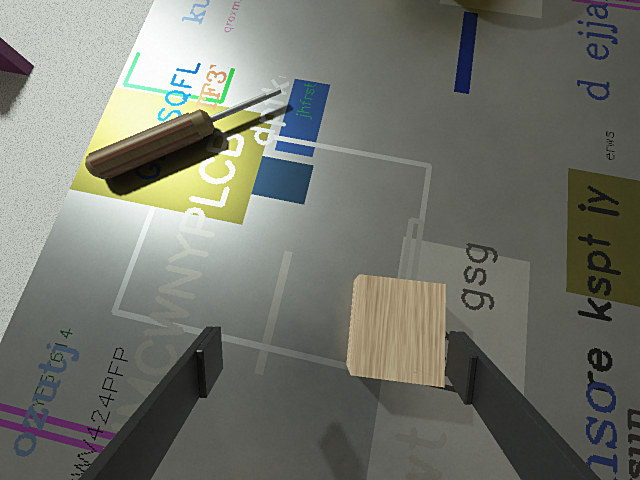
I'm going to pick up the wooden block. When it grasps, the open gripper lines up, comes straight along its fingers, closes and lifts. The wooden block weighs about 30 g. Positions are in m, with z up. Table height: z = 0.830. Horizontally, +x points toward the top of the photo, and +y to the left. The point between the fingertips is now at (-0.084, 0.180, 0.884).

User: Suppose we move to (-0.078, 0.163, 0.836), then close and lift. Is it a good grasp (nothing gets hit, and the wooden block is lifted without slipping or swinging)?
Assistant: Yes

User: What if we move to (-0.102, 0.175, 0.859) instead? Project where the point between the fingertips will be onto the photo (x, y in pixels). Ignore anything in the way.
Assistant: (343, 385)

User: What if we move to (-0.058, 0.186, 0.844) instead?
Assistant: (319, 286)

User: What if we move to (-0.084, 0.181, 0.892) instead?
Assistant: (333, 352)

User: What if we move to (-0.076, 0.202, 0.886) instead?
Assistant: (273, 326)
